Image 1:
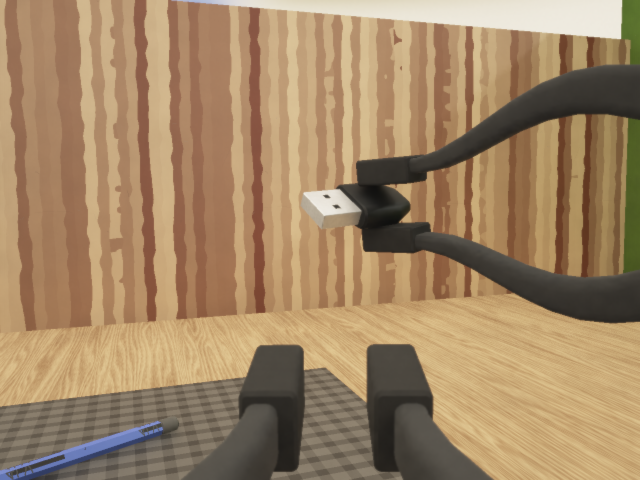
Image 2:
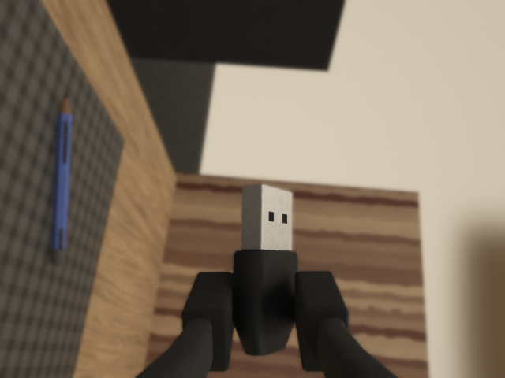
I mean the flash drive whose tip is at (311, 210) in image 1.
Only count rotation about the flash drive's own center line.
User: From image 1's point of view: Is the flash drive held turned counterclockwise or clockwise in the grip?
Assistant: Clockwise
